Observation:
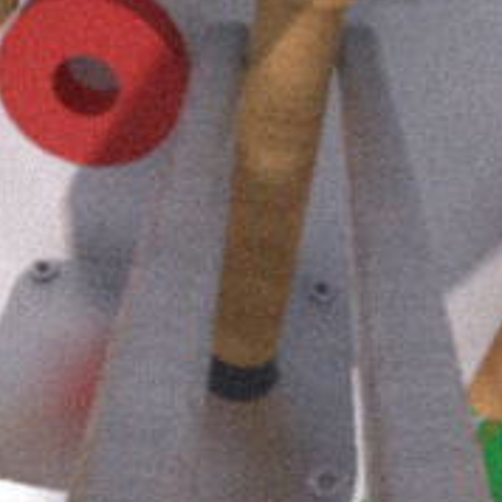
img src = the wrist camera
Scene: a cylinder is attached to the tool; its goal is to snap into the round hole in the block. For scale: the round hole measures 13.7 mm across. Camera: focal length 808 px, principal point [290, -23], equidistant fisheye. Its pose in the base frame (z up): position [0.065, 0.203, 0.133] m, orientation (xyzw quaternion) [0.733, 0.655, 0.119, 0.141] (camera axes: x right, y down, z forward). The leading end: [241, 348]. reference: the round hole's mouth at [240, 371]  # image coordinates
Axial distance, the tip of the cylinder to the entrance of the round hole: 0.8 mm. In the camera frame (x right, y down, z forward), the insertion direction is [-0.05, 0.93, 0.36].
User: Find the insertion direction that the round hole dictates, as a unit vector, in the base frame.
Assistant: [0.99, -0.16, 0.00]

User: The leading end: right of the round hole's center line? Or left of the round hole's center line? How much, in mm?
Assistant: 0.1 mm right

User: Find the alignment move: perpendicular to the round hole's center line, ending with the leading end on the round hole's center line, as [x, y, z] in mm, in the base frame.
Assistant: [0.0, 0.2, 5.4]

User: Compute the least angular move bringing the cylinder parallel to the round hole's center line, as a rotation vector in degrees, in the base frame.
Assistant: [1, 4, 6]

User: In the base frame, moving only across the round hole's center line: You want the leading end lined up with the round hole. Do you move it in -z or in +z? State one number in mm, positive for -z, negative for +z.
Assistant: -5.4

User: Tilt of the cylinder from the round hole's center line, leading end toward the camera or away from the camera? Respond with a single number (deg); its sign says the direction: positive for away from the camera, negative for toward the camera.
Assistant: -4

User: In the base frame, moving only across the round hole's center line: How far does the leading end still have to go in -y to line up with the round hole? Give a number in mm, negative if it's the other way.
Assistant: -0.2

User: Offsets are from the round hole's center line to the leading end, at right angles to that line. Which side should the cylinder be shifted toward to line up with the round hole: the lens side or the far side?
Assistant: the lens side

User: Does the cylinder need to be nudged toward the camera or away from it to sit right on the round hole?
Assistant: Toward it
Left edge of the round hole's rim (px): [202, 370]
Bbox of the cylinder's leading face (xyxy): [215, 331, 266, 366]
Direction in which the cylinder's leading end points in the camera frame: [-0.15, 0.94, 0.29]
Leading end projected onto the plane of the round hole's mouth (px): [241, 350]
